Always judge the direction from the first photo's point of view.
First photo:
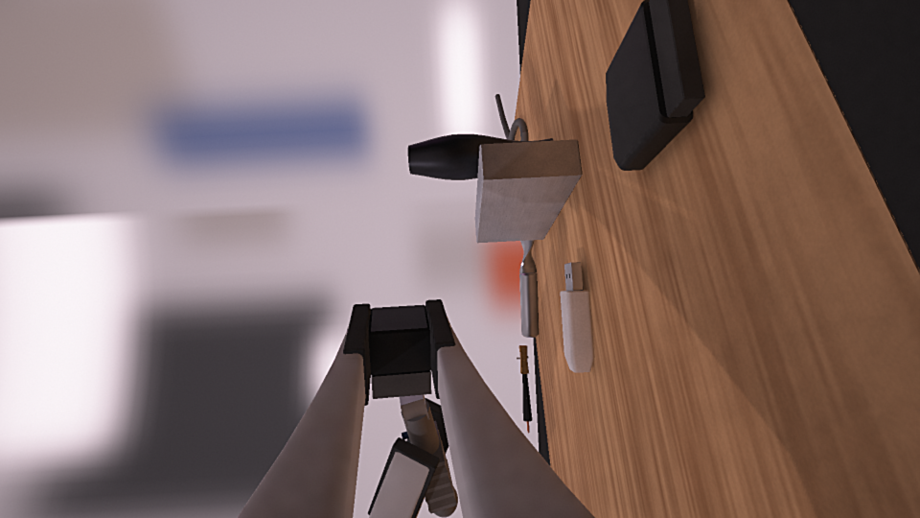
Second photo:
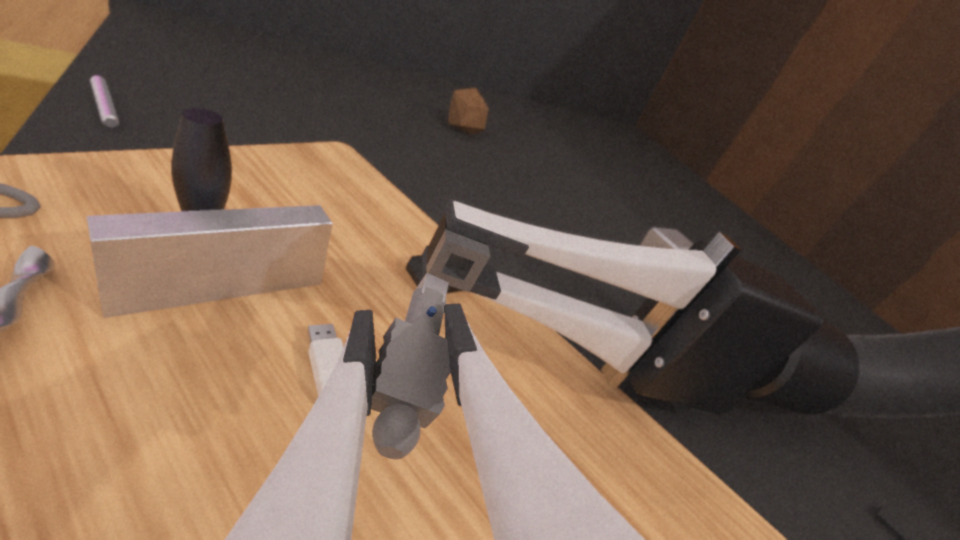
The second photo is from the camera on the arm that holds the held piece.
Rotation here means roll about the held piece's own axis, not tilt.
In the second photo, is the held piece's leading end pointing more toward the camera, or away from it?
Away
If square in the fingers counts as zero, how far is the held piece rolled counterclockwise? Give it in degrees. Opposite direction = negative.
25
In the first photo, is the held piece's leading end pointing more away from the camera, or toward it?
Toward
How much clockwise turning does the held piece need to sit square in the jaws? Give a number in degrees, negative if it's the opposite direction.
25
